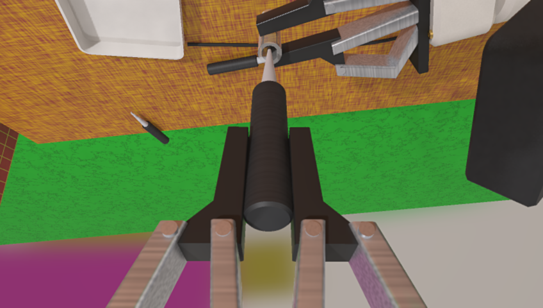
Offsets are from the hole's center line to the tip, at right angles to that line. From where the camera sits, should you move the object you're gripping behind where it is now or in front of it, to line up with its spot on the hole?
Behind
